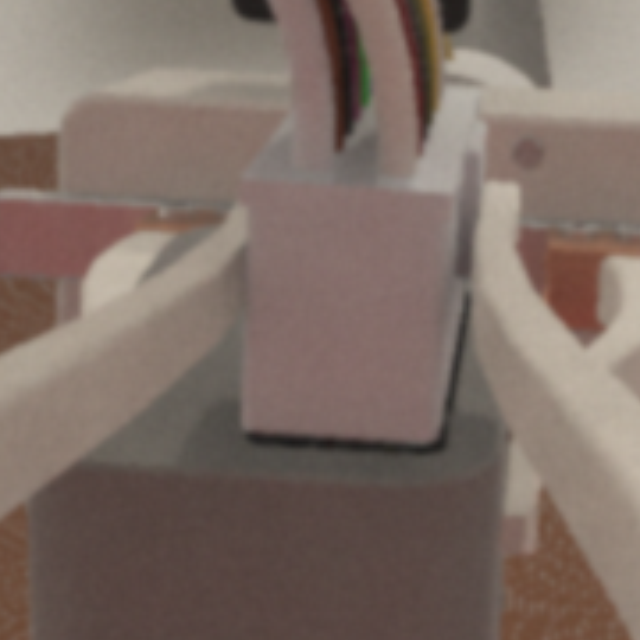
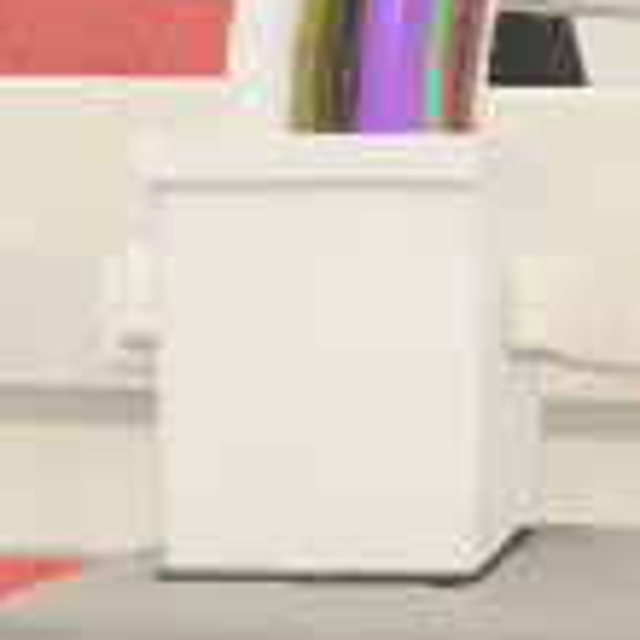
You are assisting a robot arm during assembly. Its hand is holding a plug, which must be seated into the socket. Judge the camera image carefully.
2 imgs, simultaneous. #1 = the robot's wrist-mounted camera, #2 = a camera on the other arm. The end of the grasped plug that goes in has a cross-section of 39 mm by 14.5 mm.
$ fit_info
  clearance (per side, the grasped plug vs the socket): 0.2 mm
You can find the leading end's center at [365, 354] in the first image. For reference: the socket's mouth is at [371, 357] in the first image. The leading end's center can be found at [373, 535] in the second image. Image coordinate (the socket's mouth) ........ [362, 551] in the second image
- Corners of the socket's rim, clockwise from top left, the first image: [313, 281], [473, 289], [445, 455], [241, 444]
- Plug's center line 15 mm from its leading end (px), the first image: [374, 178]
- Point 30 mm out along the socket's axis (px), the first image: [381, 1]
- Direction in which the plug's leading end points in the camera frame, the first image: [-0.07, 0.97, 0.25]
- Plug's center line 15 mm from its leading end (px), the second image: [368, 235]
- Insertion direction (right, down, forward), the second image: [-0.02, 0.99, 0.16]
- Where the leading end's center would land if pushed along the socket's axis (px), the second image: [373, 549]
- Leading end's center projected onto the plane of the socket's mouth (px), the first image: [365, 362]
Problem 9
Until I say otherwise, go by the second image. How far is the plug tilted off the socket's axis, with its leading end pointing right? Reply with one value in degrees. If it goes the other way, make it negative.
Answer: 1
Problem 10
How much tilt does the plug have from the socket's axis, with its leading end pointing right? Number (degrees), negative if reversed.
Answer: 1
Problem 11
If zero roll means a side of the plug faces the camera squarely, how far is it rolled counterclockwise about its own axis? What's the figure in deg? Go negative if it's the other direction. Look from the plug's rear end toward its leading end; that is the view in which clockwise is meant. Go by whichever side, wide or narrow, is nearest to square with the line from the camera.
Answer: -7
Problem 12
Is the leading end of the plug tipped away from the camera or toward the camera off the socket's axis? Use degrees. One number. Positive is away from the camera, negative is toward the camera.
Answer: 1
